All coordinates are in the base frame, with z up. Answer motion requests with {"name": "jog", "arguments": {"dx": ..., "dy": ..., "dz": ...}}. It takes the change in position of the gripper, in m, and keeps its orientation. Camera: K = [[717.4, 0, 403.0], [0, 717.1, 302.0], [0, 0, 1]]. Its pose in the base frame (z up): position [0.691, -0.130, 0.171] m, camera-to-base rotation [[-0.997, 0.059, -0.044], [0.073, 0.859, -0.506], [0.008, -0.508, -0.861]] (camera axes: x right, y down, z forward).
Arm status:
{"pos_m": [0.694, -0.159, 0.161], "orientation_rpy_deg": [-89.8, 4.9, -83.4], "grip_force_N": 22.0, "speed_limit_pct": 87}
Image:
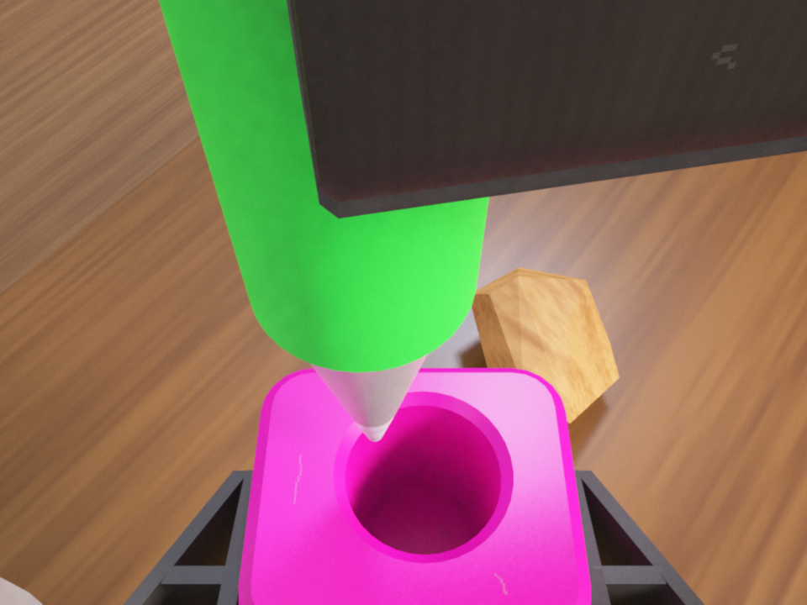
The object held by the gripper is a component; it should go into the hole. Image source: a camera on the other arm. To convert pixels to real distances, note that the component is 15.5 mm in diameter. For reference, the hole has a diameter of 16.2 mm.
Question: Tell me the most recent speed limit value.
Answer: 87%

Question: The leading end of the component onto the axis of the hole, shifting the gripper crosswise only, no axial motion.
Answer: {"name": "jog", "arguments": {"dx": -0.005, "dy": 0.002, "dz": 0.000}}
